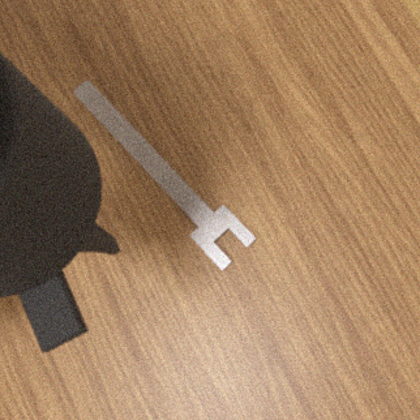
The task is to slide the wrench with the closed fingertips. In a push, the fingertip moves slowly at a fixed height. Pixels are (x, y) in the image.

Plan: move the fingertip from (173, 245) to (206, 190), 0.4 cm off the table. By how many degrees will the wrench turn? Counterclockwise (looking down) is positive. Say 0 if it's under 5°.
15
